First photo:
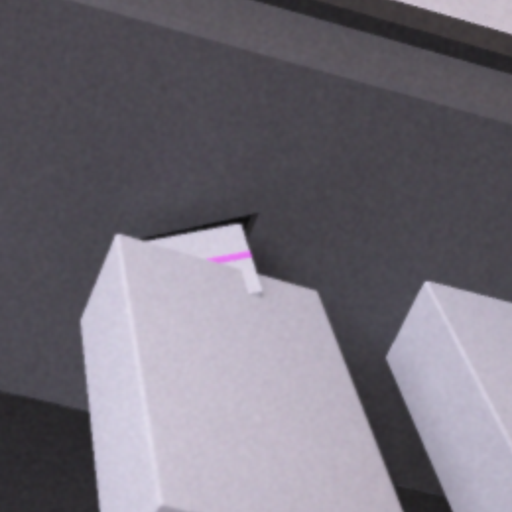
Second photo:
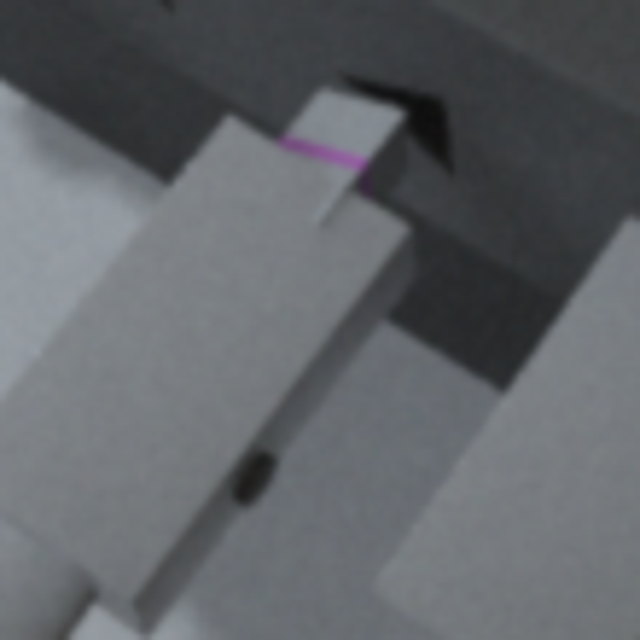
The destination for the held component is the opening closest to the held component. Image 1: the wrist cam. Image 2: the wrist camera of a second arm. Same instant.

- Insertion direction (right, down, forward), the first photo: [-0.01, -0.53, 0.85]
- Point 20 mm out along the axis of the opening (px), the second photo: [218, 368]
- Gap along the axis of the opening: 2.0 mm
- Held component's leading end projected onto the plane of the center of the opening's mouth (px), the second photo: [397, 99]
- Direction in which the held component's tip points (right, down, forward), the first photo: [-0.01, -0.53, 0.85]
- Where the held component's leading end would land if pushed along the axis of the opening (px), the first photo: [184, 247]
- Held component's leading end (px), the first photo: [187, 261]
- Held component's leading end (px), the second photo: [379, 122]
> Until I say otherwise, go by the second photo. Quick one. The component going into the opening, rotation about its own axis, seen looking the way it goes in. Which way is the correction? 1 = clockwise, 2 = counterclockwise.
2
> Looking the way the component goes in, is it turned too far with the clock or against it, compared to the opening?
With it
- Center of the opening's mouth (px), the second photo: [411, 116]
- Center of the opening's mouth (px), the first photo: [192, 266]
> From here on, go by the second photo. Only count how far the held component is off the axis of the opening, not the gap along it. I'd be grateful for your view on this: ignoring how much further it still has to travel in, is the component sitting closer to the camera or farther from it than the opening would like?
closer
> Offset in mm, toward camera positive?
0.8 mm
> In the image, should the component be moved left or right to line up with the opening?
Right
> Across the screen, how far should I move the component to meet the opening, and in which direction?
1.4 mm to the right
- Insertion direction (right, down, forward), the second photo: [0.57, -0.68, 0.46]
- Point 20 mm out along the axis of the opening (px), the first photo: [234, 437]
